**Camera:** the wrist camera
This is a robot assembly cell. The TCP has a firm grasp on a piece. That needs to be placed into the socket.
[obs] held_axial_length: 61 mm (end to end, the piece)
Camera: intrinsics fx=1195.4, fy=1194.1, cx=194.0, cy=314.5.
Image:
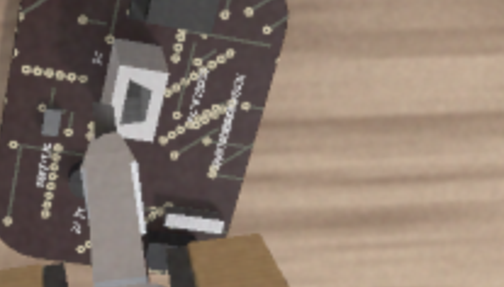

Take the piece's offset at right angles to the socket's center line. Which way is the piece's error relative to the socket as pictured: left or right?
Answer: Left
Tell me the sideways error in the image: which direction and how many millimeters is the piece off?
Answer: Left, 5.0 mm
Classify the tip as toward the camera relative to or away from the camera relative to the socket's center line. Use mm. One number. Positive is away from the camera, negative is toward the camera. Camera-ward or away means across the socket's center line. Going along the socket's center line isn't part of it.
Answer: -2.6
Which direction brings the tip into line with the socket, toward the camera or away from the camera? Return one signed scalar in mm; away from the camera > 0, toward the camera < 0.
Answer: 2.6
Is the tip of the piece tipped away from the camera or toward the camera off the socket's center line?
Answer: Toward
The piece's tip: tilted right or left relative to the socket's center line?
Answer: Right
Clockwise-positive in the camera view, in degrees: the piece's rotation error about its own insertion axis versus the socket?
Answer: -18.3°
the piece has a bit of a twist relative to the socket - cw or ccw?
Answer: ccw
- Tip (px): [104, 117]
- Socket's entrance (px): [136, 104]
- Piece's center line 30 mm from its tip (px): [117, 235]
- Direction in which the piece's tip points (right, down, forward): [-0.11, -0.63, 0.77]
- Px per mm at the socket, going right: 6.5
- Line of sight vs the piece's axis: 29.7°
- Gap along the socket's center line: 7.9 mm
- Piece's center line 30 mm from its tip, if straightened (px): [121, 221]
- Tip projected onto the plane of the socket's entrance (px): [101, 94]
